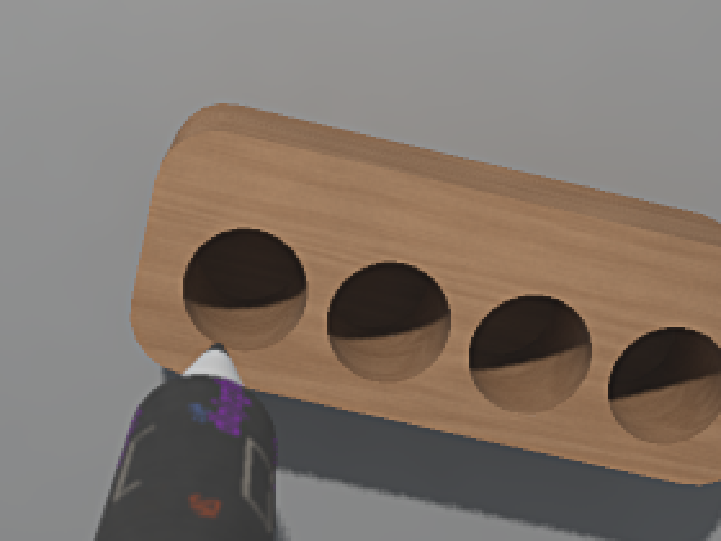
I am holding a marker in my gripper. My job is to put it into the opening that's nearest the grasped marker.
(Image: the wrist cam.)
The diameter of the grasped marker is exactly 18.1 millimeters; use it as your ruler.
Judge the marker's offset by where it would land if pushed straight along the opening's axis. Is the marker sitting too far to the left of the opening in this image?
Yes

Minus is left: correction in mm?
4 mm

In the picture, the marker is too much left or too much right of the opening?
Too much left

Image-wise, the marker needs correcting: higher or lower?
Higher
